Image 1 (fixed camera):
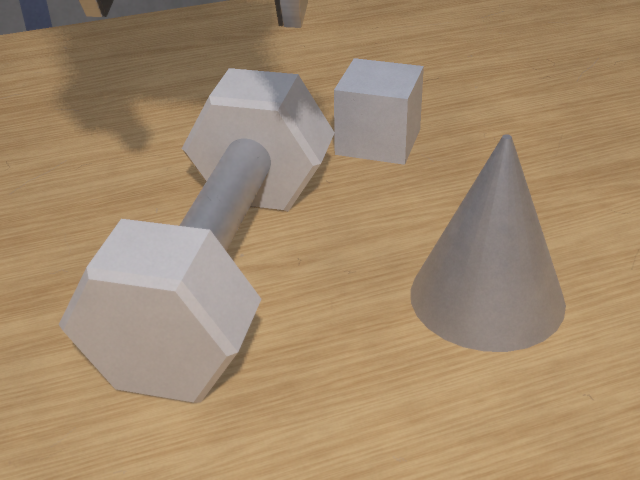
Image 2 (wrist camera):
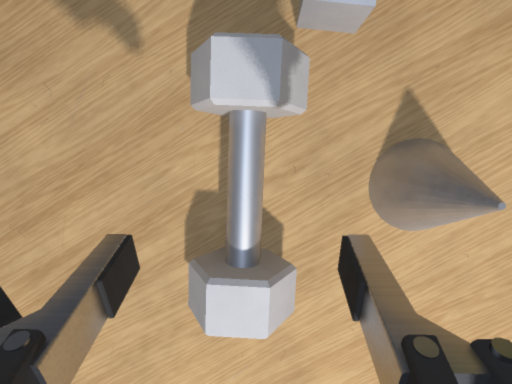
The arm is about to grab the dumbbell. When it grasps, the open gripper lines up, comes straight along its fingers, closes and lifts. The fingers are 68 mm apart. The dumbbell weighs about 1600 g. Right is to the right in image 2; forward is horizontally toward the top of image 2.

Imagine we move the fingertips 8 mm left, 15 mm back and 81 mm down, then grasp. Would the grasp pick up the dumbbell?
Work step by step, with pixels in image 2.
Open fingertips: (181, 231) and (293, 231)
Their height above the table: 55 mm
Way in: clear.
Between the pads: nothing. They close 9 mm short of it.
Answer: No.

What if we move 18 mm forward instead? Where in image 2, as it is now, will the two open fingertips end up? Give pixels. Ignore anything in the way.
(133, 198) and (341, 198)
